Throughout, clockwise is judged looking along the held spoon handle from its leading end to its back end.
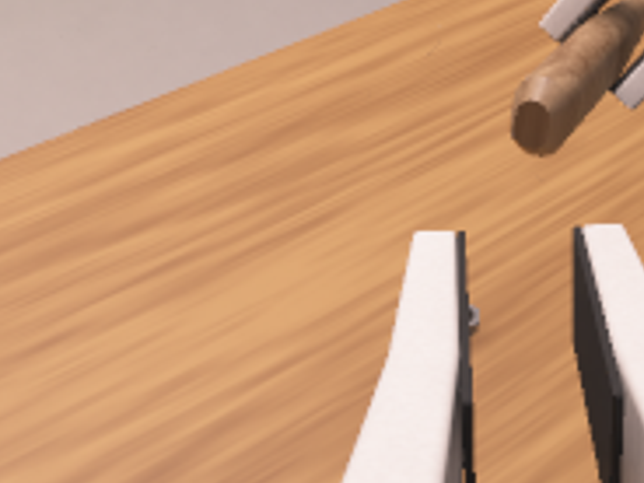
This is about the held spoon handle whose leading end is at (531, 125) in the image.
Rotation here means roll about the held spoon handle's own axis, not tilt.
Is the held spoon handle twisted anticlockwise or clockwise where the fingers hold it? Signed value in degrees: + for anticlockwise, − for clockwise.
28.6

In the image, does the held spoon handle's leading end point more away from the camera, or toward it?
Toward
